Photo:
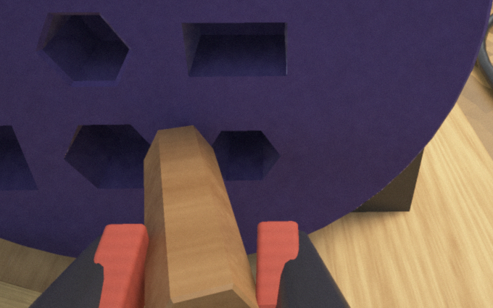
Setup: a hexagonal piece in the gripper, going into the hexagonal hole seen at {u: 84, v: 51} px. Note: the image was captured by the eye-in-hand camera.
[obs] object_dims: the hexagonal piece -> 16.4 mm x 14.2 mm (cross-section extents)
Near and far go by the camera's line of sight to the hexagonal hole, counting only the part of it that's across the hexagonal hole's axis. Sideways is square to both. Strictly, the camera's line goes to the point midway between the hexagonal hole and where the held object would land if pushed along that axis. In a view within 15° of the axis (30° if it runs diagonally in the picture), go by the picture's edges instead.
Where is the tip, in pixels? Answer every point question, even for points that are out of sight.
[179, 153]
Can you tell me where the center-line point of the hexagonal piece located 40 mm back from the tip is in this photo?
[196, 264]
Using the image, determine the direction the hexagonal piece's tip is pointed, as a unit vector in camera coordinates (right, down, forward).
[-0.29, -0.33, 0.90]
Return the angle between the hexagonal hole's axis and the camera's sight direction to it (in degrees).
36°
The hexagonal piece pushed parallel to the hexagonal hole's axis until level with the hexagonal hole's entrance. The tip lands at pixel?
[182, 140]
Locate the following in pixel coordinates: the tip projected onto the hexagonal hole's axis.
[76, 62]
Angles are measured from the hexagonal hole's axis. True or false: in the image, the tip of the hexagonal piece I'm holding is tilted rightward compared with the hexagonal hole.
False
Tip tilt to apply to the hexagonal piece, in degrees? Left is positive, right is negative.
-7°
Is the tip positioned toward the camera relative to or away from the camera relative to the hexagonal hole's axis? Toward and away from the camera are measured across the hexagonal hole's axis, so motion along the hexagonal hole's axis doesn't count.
Away
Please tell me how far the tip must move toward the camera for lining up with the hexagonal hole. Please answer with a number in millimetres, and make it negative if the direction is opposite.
+14.0
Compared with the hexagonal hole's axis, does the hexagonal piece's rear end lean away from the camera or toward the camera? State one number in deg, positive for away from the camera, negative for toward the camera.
-19
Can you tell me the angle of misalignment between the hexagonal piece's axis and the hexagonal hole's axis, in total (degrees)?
20°
